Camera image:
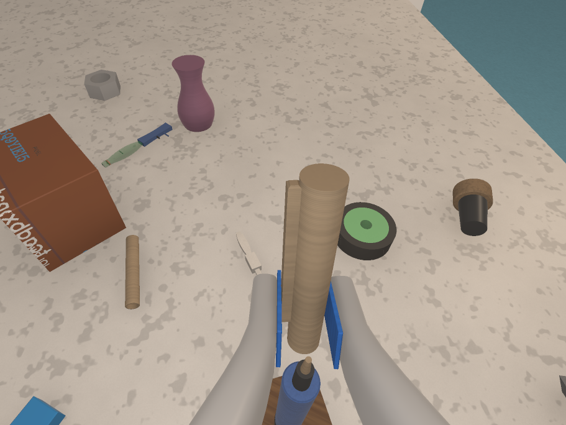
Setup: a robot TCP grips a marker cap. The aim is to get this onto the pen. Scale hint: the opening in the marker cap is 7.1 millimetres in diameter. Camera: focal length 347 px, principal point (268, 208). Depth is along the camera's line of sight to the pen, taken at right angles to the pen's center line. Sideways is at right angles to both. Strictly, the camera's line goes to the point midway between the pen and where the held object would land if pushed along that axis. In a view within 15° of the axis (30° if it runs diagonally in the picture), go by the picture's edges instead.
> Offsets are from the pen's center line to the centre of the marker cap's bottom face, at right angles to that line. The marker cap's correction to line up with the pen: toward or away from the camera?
Toward
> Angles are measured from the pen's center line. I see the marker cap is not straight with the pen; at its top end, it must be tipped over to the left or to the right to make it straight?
It must be tipped to the right.
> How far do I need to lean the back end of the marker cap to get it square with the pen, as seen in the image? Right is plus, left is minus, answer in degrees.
4°
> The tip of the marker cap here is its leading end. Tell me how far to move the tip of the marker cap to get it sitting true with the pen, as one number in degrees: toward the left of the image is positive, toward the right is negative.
4°
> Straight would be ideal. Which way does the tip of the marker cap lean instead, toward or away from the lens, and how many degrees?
Toward the lens, 10°
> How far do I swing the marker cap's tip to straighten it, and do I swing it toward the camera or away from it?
10°, away from the camera
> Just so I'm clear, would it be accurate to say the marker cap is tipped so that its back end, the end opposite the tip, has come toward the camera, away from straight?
No
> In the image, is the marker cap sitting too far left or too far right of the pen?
Left
